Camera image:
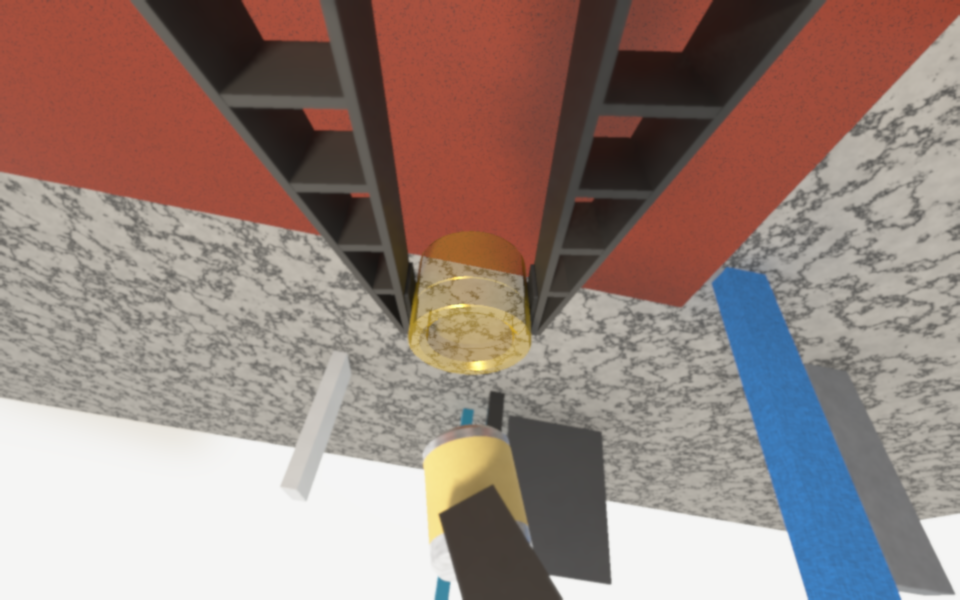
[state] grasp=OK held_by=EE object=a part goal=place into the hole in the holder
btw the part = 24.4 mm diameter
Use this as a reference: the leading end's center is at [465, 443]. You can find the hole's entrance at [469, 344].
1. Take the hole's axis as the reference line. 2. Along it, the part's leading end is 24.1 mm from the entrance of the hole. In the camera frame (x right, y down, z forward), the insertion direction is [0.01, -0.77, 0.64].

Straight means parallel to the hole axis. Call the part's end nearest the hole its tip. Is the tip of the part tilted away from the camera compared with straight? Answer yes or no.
yes
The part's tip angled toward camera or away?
away
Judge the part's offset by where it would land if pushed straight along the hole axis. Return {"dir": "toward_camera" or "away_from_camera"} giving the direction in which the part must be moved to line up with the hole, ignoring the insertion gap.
{"dir": "toward_camera"}
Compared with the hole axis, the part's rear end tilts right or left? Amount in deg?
10° right
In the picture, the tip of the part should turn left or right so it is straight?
right
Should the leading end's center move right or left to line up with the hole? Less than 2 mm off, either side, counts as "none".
none
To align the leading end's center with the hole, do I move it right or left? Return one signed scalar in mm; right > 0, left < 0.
0
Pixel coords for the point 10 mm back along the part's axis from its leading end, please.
[470, 478]
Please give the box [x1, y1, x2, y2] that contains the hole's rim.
[425, 317, 513, 367]
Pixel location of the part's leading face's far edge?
[465, 459]
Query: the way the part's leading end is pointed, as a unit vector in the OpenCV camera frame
[-0.16, -0.68, 0.71]
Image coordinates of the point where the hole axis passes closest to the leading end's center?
[467, 422]
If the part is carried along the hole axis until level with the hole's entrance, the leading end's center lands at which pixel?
[468, 369]
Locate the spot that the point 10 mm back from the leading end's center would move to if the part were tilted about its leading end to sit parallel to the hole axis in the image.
[464, 479]
